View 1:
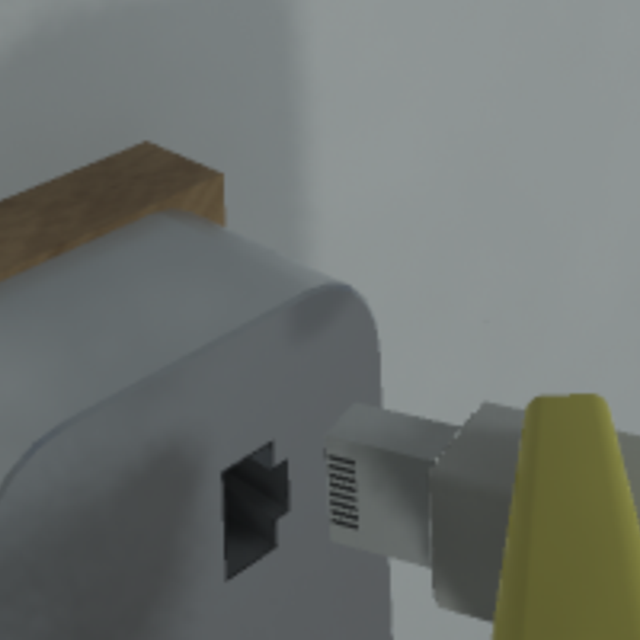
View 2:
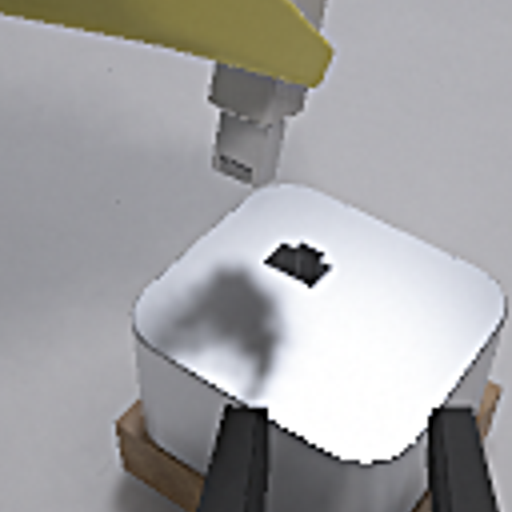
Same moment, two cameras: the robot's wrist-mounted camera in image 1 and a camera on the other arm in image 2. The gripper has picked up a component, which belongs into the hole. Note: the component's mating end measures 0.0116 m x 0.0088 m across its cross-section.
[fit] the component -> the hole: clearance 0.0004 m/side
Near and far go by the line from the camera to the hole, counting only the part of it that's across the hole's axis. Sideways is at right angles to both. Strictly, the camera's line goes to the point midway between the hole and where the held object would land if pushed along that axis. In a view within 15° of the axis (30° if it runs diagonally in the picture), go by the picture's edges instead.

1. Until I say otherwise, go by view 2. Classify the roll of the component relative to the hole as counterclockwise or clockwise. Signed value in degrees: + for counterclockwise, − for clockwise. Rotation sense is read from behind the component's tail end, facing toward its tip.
0.4

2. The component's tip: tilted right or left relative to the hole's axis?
Left

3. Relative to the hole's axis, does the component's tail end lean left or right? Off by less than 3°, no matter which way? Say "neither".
Right

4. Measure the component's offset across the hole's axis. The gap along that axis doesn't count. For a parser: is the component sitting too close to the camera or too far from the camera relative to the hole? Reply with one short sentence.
It is too far from the camera.

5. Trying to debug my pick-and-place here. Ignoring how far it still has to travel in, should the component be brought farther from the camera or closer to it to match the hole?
Closer

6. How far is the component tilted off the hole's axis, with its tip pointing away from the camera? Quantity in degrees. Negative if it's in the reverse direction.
-14.6

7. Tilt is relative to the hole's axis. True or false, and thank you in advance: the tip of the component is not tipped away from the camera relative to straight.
True

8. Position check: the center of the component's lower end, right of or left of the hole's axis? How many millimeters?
12.2 mm left
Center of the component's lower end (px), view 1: (341,469)
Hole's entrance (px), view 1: (249,509)
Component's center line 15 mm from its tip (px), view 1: (458,499)
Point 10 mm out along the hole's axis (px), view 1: (302,544)
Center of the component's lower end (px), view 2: (242,174)
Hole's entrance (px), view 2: (297,264)
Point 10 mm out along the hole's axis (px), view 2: (299,231)
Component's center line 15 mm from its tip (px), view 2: (255,107)
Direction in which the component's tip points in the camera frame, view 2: [-0.20, 0.88, 0.44]
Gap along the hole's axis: 19.9 mm
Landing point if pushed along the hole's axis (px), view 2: (242,243)
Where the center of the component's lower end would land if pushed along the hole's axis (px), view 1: (232,406)

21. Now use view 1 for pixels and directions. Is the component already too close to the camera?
Yes
